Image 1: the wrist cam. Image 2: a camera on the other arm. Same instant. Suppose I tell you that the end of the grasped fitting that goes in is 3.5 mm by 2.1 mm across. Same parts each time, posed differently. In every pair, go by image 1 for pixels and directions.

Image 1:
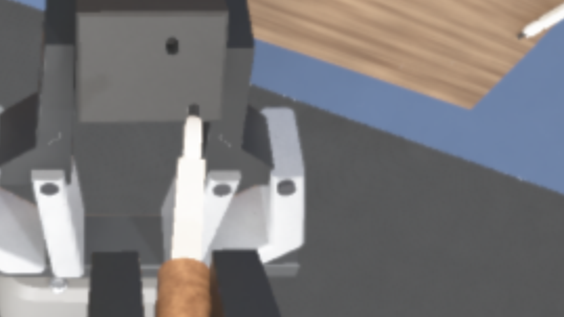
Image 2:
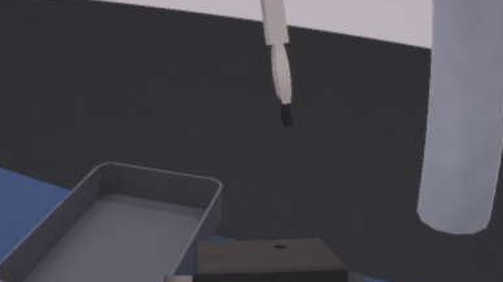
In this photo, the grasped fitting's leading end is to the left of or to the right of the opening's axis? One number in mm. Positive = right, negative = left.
+1.5

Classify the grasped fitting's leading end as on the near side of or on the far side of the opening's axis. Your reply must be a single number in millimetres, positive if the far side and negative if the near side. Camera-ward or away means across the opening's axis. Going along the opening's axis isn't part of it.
-0.1

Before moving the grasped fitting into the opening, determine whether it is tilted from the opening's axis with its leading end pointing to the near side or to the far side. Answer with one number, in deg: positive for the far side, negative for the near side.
-3
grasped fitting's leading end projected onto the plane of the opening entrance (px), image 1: (180, 44)

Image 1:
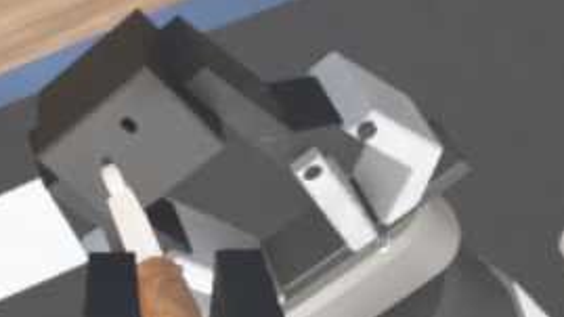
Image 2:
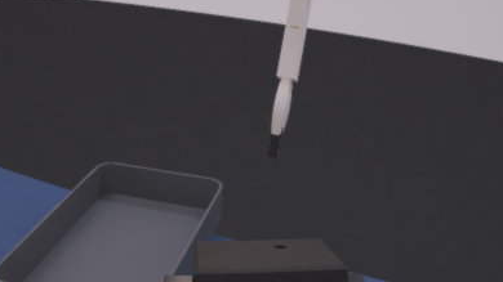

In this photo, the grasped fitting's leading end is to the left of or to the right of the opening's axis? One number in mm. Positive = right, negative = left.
-4.0

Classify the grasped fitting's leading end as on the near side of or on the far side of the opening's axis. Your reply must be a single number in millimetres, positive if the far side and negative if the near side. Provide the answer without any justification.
-3.4

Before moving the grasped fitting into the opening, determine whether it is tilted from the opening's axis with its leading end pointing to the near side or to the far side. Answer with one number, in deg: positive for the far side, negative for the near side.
+8
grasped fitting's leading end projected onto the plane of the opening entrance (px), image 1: (106, 111)
